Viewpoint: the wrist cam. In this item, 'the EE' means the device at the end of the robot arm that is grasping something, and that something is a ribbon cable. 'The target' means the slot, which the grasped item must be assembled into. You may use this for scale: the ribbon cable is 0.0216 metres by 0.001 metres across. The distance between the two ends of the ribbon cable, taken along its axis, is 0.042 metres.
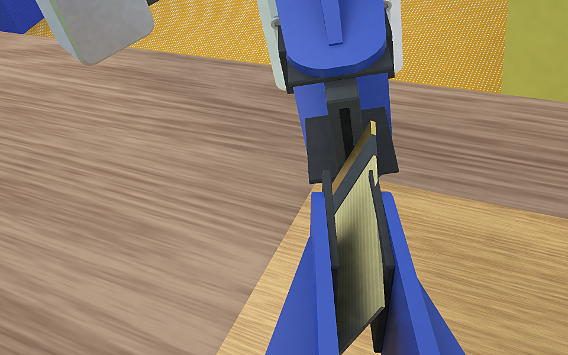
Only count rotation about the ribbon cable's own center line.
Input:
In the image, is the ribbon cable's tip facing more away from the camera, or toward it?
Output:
away
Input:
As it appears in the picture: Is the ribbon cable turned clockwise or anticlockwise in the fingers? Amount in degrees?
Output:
clockwise, 20°
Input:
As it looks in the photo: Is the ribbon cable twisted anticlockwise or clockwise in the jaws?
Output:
clockwise
